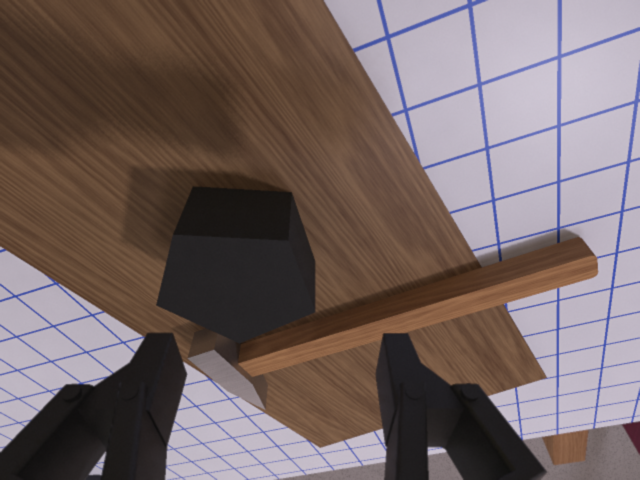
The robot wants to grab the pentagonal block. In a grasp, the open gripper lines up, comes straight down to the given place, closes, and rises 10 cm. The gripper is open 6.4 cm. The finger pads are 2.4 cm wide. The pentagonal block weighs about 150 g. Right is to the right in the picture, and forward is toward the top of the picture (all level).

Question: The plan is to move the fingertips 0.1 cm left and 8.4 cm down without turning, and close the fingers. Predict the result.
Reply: A finger hits the pentagonal block on the way in.
